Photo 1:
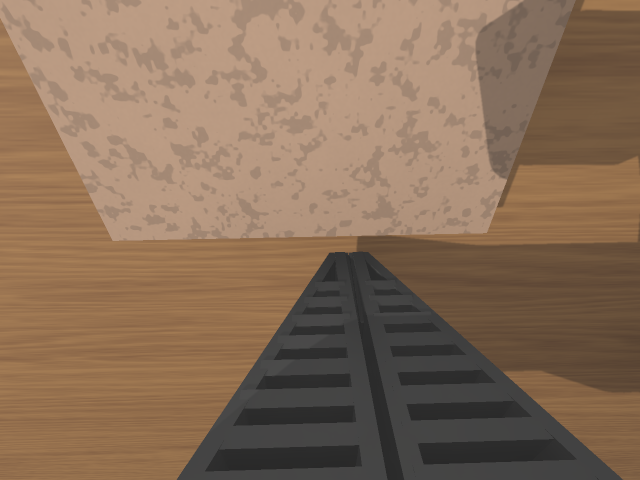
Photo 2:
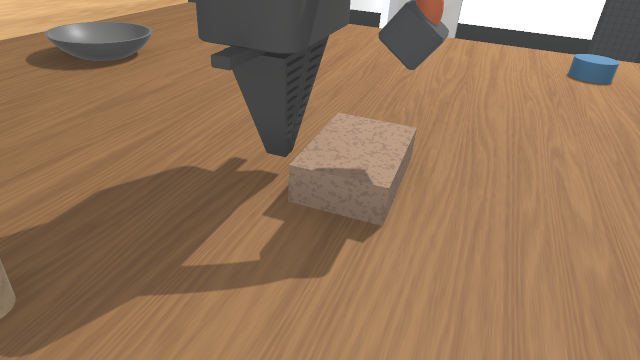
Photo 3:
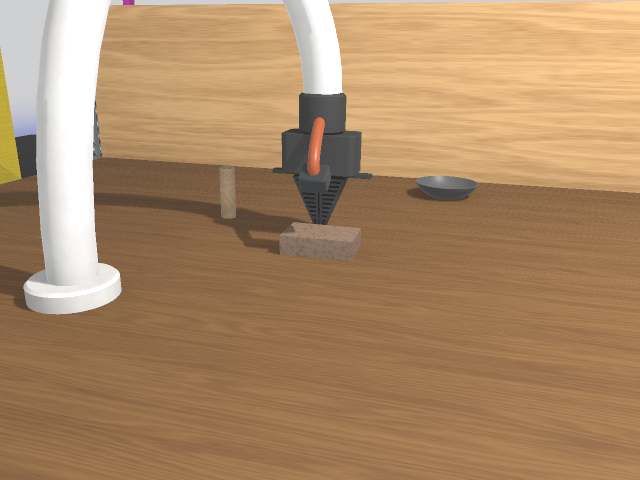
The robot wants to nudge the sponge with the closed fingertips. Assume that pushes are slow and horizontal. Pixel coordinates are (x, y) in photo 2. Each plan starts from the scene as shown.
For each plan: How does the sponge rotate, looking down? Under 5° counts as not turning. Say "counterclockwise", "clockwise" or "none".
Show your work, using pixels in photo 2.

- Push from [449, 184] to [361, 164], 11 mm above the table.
Center of mass: [357, 161]
The line of the push goes through the center of mass.
That leaves almost no lever to turn it.
Answer: none

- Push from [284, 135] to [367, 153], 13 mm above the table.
Center of mass: [357, 161]
Looking along the push, its line passes 15 mm left of the center of mass.
Pushing on the left turns it clockwise.
Answer: clockwise

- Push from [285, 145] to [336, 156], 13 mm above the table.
Center of mass: [357, 161]
The line of the push goes through the center of mass.
That leaves almost no lever to turn it.
Answer: none

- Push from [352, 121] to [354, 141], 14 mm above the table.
Center of mass: [357, 161]
Looking along the push, its line passes 1 mm right of the center of mass.
That leaves almost no lever to turn it.
Answer: none

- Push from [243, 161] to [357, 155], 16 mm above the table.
Center of mass: [357, 161]
Looking along the push, its line passes 3 mm left of the center of mass.
That leaves almost no lever to turn it.
Answer: none

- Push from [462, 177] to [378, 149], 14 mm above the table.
Center of mass: [357, 161]
Looking along the push, its line passes 24 mm right of the center of mass.
Pushing on the right turns it counterclockwise.
Answer: counterclockwise

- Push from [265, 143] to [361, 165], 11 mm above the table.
Center of mass: [357, 161]
The line of the push goes through the center of mass.
That leaves almost no lever to turn it.
Answer: none

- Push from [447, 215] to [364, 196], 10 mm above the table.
Center of mass: [357, 161]
Looking along the push, its line passes 36 mm left of the center of mass.
Pushing on the left turns it clockwise.
Answer: clockwise
